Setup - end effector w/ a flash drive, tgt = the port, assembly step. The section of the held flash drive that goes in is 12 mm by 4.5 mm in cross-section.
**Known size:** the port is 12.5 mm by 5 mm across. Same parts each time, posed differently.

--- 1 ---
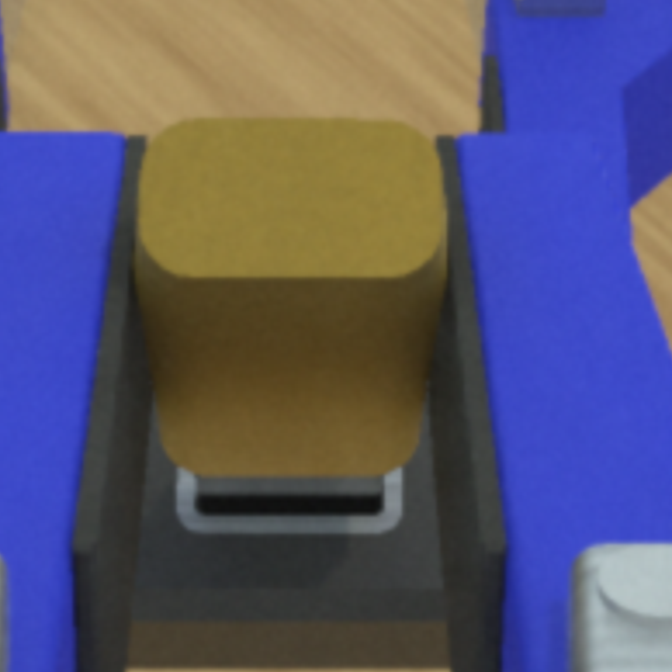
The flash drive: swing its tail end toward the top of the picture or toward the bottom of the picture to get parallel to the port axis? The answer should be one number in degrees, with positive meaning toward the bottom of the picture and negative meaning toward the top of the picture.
0.0
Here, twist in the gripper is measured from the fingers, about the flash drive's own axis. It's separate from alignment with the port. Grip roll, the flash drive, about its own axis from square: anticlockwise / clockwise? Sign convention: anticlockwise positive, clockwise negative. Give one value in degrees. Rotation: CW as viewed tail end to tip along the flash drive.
0.0
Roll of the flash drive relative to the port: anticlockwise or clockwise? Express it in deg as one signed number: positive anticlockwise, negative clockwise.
0.0
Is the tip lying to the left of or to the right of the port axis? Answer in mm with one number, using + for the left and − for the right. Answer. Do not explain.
0
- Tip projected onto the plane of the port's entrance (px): (289, 477)

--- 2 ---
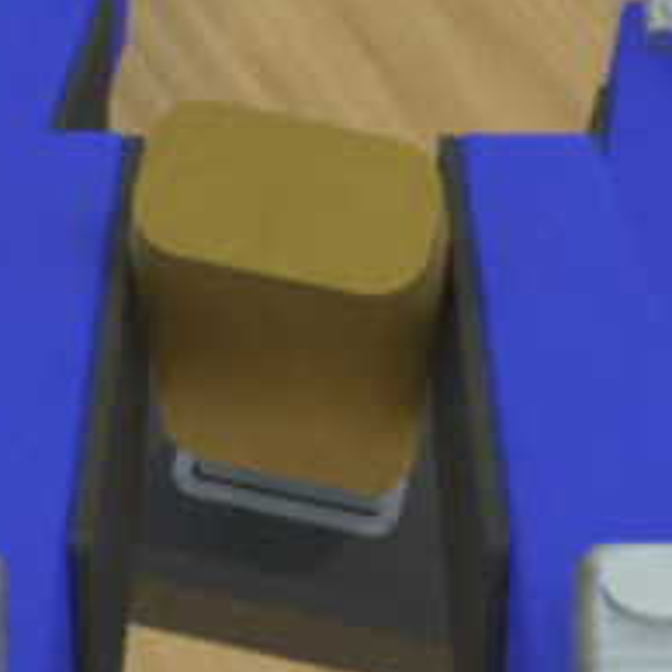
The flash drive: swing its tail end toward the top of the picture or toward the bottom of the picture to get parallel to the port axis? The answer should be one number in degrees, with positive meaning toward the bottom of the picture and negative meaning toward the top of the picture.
+0.1
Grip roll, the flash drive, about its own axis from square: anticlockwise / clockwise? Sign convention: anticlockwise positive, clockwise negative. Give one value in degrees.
-12.6
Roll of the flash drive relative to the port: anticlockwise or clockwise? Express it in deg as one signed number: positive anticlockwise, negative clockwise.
0.0
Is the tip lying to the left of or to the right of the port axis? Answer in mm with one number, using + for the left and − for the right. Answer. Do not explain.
0
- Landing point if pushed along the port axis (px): (295, 461)

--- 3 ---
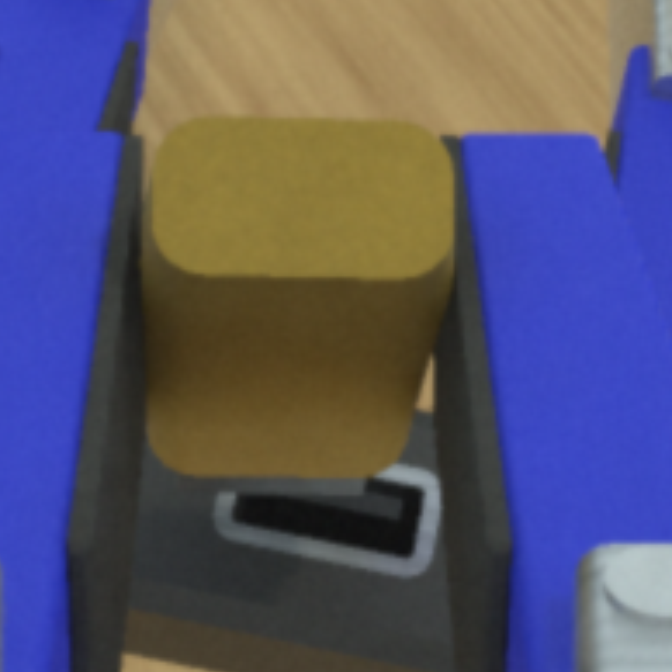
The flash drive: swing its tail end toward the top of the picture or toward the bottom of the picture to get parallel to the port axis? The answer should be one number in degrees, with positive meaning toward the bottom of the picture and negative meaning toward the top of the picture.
+0.1
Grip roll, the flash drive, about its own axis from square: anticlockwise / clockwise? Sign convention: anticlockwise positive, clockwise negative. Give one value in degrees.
-0.3
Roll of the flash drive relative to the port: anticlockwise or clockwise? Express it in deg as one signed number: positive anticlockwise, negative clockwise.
+11.4
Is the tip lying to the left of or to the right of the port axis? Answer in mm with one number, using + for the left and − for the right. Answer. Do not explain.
+4
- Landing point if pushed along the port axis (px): (270, 489)

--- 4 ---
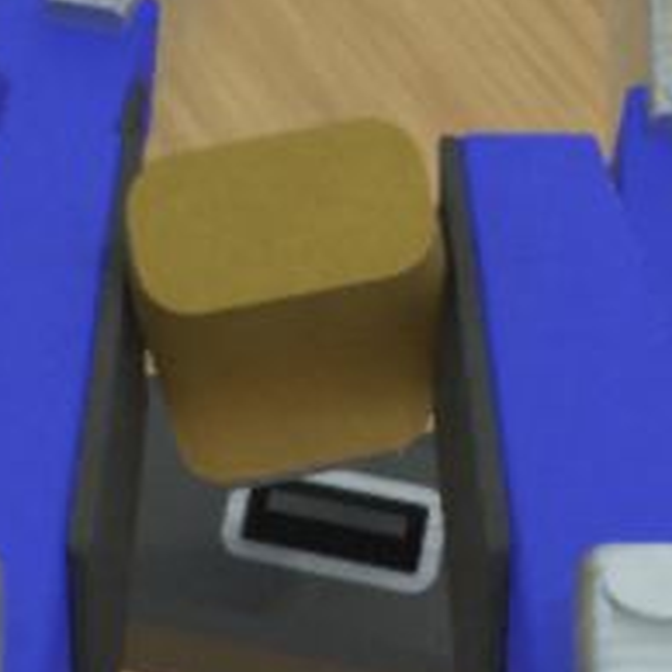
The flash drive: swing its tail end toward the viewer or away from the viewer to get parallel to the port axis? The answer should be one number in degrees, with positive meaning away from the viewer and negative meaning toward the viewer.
+4.6
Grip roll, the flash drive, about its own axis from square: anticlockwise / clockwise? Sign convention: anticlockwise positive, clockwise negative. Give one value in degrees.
+10.9
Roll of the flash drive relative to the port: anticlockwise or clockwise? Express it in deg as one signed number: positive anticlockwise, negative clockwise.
+22.6
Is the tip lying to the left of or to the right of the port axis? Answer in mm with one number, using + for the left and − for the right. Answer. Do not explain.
+2
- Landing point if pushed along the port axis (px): (302, 494)

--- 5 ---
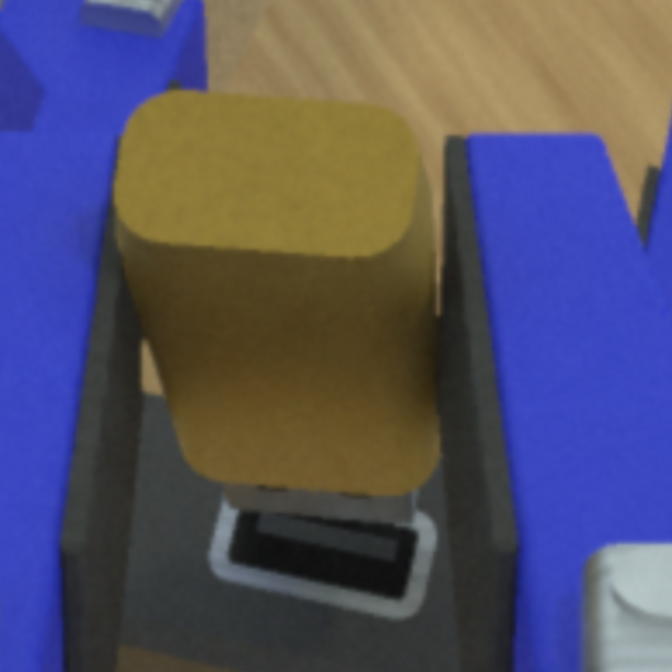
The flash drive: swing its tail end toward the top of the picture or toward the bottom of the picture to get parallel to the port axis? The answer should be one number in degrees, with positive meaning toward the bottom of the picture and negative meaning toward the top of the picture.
+3.3
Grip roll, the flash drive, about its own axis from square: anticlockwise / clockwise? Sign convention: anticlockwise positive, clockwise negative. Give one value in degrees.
-6.3
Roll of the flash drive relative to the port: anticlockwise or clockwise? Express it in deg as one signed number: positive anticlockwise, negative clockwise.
+7.8
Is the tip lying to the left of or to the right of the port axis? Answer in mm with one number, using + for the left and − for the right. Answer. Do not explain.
-1
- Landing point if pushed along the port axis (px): (338, 523)

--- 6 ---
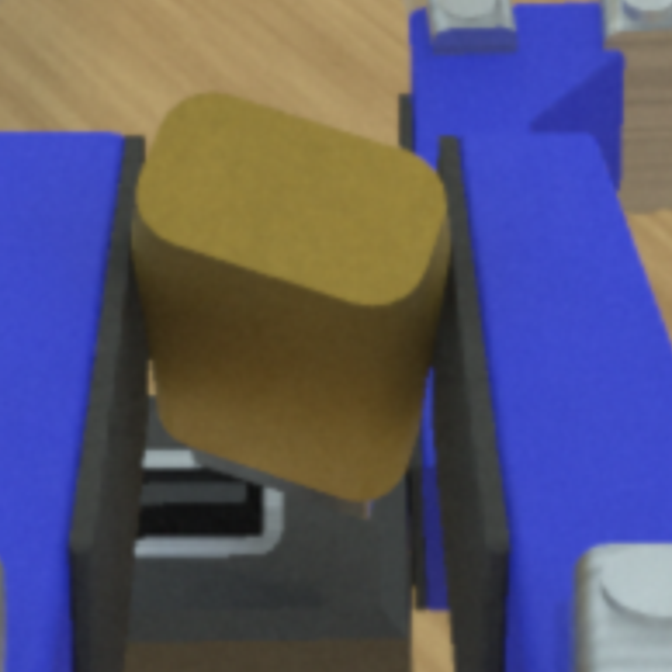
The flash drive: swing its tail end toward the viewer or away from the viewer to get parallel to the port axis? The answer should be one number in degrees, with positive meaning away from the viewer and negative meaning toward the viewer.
+2.6
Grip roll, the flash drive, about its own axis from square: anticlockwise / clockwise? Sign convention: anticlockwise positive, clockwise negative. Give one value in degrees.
-18.8
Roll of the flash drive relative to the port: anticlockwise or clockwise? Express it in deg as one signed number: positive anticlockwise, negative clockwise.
-18.8
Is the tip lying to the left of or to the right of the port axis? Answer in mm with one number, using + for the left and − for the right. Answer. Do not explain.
-8
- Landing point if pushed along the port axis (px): (300, 506)

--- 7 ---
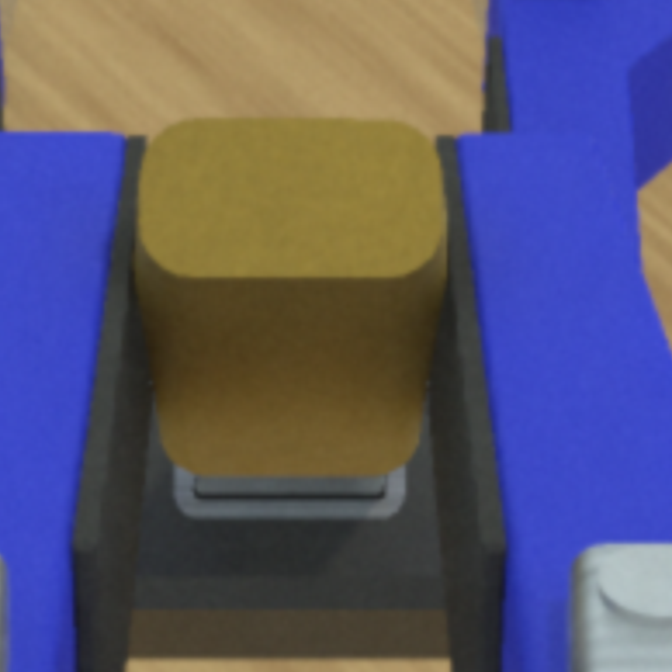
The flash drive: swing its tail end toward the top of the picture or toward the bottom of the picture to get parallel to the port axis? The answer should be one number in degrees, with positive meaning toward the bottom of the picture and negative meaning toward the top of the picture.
0.0
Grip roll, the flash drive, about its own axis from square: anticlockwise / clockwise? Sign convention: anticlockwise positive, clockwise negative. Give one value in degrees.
0.0
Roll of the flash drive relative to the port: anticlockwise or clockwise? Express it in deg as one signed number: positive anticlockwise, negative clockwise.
0.0
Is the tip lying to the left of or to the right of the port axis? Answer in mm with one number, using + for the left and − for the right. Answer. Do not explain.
0
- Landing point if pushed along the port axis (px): (289, 462)

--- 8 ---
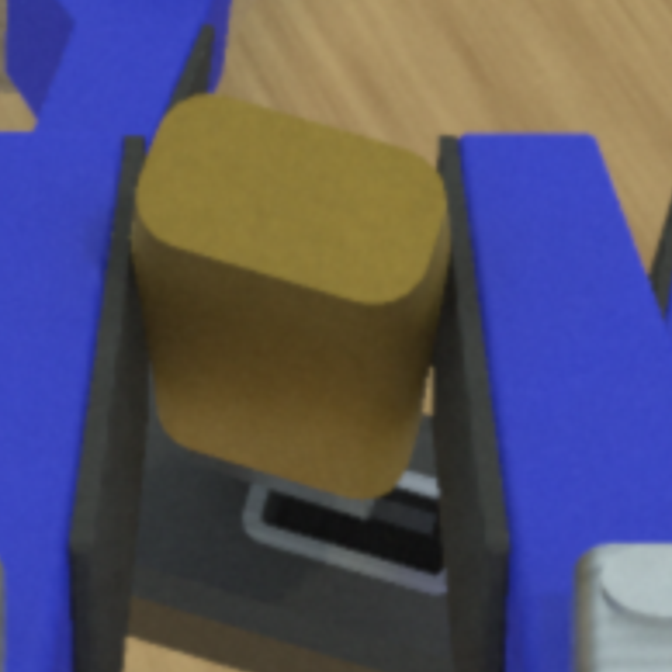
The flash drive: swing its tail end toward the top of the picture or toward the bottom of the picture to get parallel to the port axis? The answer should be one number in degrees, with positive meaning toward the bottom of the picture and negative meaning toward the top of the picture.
+0.7
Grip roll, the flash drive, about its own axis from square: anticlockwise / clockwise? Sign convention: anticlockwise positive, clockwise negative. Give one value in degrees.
-17.4
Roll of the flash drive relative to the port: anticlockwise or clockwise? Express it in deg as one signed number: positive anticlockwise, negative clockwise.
-0.6
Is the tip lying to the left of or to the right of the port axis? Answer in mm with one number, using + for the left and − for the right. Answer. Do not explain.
+5
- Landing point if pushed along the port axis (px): (290, 478)
